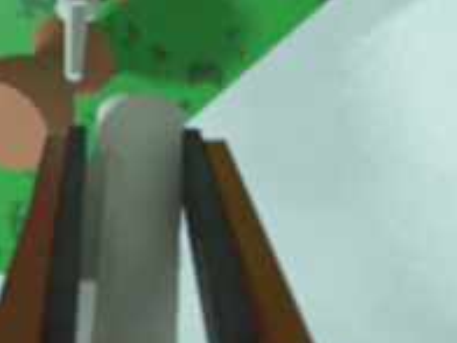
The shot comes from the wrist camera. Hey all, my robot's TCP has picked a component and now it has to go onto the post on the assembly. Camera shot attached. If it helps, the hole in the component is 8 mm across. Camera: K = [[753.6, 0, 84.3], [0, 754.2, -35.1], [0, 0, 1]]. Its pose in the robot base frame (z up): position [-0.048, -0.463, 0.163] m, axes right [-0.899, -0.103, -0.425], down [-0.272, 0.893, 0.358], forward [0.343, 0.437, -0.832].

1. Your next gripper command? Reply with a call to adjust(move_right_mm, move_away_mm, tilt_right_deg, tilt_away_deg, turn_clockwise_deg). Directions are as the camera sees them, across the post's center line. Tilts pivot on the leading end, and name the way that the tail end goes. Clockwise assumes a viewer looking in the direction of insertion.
adjust(-9.2, 2.6, 5, 5, 0)
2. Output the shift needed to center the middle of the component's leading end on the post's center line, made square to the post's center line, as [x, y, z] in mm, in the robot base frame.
[8.6, 3.3, 2.5]
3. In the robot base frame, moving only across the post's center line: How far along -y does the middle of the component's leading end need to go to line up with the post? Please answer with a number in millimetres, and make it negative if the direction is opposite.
-3
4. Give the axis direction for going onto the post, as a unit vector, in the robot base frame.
[0.40, -0.42, -0.82]
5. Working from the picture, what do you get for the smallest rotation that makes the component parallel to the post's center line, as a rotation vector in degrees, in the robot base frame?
[-5, -5, 0]
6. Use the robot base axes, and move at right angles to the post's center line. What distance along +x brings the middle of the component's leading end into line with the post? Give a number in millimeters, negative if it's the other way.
9
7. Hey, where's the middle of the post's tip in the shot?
x=73, y=76
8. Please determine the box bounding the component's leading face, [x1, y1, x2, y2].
[98, 90, 184, 139]
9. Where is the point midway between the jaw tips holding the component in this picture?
x=133, y=159
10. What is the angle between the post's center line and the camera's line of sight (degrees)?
59.1 degrees
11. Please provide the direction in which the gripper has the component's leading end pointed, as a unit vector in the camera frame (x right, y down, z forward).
[0.12, -0.71, 0.69]
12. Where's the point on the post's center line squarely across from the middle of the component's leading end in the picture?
x=71, y=123
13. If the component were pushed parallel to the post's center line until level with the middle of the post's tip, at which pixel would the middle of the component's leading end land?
x=140, y=68
